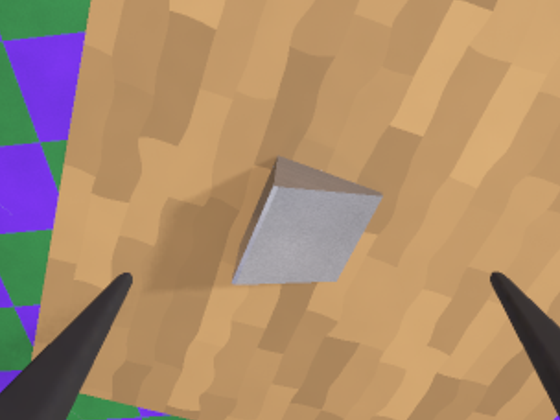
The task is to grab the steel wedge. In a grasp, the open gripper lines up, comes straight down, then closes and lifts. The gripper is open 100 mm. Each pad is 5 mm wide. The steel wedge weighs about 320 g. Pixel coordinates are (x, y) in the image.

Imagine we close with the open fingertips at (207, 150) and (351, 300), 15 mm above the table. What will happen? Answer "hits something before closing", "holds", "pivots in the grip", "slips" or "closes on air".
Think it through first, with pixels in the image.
Way in: clear.
The fingers overlap it by 12 mm from their tips.
They meet a corner or a slope.
That's too steep for friction to hold.
Answer: slips
